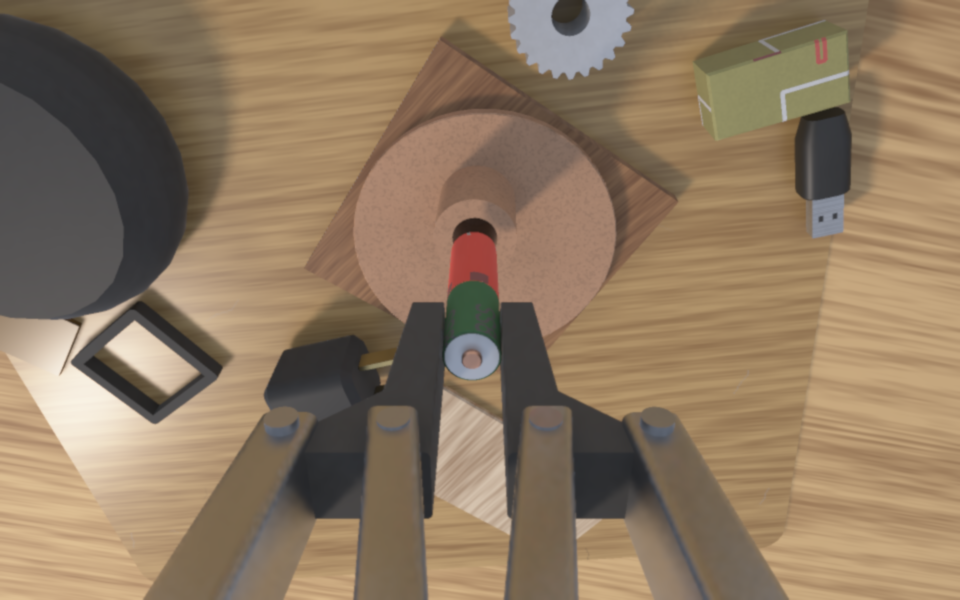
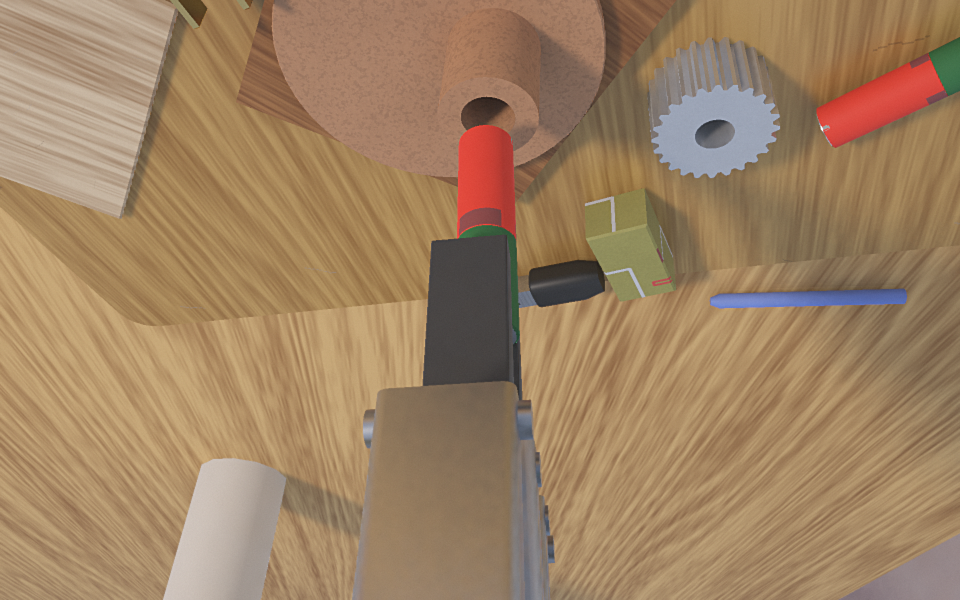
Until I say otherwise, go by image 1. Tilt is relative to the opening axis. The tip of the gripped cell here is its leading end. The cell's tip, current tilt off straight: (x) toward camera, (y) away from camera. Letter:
y
